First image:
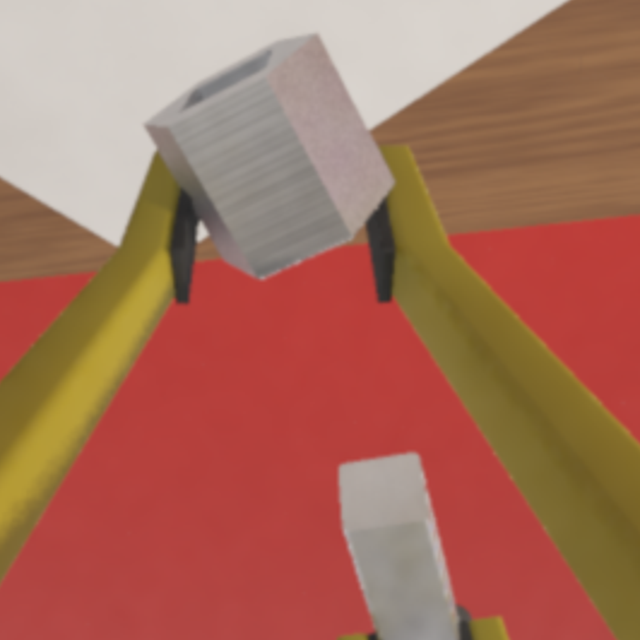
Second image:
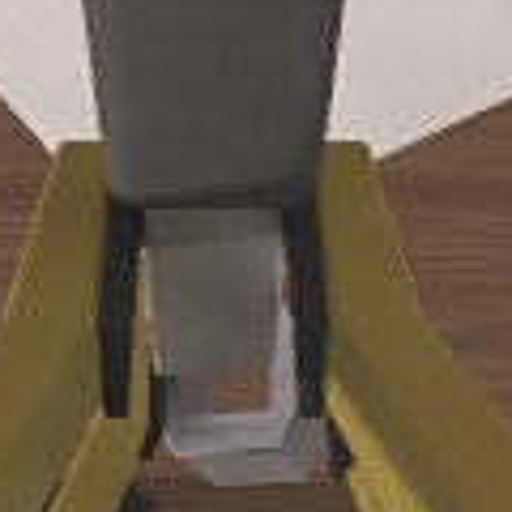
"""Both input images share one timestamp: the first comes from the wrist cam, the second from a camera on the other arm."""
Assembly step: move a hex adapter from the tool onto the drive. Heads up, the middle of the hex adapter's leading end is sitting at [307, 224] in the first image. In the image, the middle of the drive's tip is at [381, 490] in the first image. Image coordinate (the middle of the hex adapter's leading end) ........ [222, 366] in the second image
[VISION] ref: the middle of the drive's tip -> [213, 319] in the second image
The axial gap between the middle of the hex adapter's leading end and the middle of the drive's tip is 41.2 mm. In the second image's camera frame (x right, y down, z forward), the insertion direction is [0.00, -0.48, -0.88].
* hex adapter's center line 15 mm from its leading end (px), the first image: [257, 134]
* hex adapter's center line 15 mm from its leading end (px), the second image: [246, 392]
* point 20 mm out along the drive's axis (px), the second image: [213, 389]
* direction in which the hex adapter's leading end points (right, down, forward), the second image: [-0.24, -0.35, -0.91]
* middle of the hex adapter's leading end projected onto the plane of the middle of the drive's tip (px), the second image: [225, 223]
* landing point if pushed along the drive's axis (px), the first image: [366, 434]
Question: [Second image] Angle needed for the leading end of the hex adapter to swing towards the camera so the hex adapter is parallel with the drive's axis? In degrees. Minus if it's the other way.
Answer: -8
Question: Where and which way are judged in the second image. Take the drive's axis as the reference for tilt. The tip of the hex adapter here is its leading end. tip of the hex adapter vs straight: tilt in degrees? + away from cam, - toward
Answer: -8°
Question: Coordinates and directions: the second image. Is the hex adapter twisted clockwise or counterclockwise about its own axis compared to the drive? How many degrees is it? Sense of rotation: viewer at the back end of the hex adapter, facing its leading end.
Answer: 0°
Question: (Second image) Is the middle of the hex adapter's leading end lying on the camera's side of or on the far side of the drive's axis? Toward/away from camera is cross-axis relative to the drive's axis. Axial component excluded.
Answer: far side
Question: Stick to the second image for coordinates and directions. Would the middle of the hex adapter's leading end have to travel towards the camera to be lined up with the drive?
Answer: yes
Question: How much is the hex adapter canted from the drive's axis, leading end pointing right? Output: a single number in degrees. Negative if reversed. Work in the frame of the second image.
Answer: -14
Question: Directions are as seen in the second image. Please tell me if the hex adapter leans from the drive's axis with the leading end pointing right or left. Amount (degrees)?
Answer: 14° left
